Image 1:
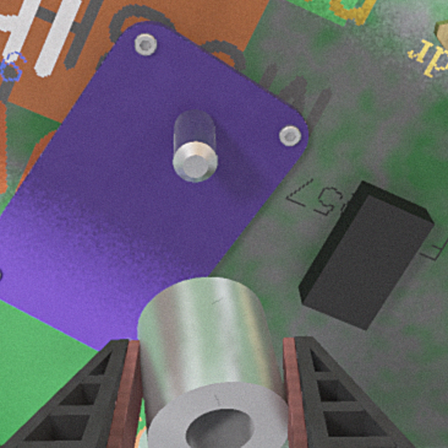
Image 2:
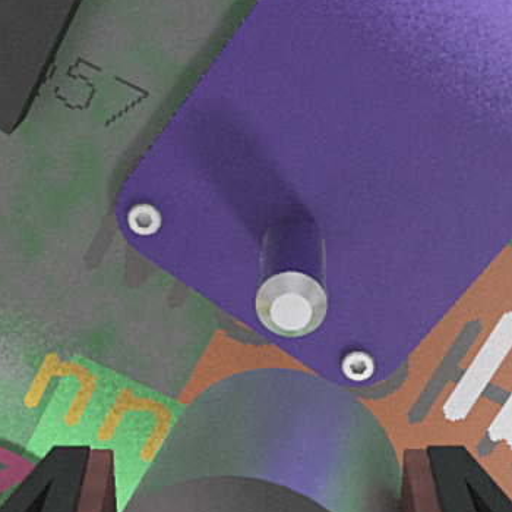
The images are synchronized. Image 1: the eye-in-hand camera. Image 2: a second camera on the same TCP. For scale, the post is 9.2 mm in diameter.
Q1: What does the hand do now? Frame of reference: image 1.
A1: Tilt the gripped object's rear end 6° to the left and 11° toward the viewer, pivoting on its leading end. Move the gripped object 0.0069 m toward the viewer. Then guide it straight on.
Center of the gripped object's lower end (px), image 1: [201, 323]
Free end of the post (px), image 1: [195, 166]
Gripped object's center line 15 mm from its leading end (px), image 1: [214, 400]
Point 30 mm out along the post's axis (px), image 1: [197, 240]
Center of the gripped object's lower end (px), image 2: [280, 485]
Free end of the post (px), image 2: [291, 312]
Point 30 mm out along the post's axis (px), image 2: [285, 454]
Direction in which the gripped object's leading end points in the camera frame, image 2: [0.16, -0.10, 0.98]
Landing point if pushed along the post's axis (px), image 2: [290, 262]
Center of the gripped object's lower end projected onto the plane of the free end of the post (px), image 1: [197, 196]
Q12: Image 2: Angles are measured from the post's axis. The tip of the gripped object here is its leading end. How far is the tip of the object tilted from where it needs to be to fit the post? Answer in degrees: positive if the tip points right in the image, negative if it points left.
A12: +6°
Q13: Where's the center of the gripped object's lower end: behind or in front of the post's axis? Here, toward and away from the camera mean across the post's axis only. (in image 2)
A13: In front
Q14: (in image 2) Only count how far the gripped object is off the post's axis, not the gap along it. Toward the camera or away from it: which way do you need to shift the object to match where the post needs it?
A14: Away
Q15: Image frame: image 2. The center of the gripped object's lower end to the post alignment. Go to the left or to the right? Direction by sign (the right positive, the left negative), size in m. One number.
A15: 0.0003
